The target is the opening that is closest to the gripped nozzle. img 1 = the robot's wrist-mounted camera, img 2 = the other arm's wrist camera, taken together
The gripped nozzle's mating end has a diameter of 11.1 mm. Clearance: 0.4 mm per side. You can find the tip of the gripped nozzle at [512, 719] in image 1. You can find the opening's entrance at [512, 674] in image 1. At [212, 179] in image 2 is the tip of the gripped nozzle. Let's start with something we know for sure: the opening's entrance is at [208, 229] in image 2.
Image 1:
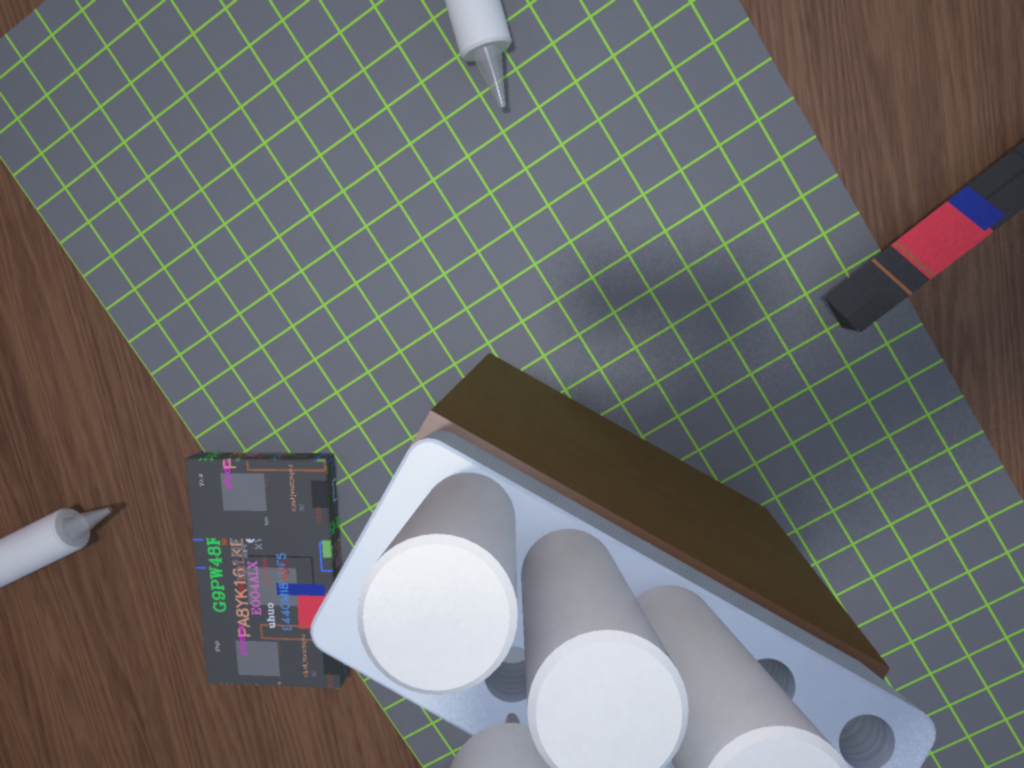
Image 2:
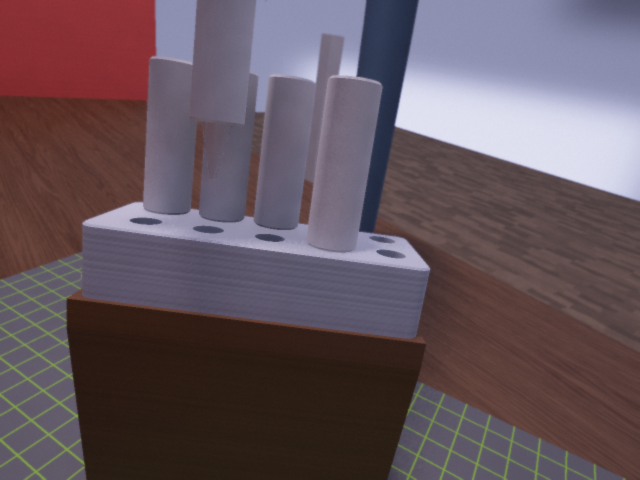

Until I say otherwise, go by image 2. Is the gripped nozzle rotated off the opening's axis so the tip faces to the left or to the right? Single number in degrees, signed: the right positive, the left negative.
0
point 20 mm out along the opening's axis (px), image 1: [512, 720]
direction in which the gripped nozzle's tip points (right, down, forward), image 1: [0.00, 0.00, 1.00]
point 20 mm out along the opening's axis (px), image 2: [212, 177]
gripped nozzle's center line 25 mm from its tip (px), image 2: [218, 111]
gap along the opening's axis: 19.4 mm
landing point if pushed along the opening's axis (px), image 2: [208, 229]
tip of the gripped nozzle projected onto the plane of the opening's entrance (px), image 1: [512, 674]
